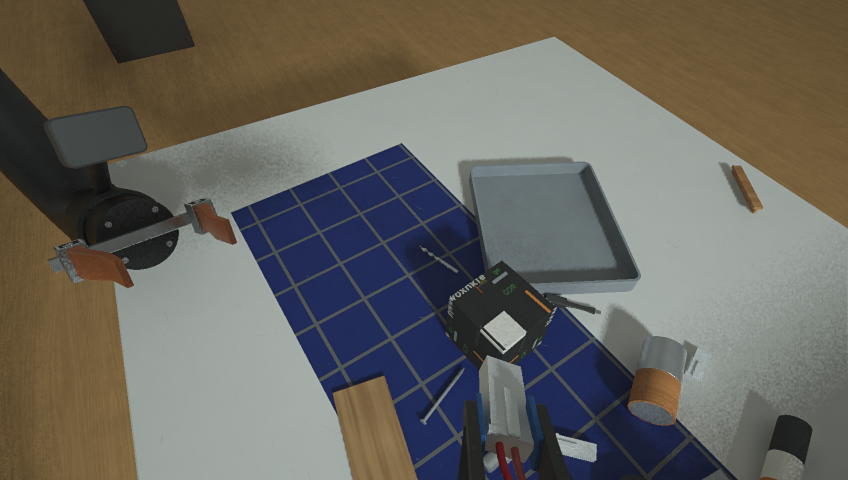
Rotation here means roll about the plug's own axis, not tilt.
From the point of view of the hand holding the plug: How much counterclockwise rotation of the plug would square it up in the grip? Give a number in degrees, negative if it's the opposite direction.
17
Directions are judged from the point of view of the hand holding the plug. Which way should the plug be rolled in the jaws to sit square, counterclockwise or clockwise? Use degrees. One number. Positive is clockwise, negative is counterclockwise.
-17
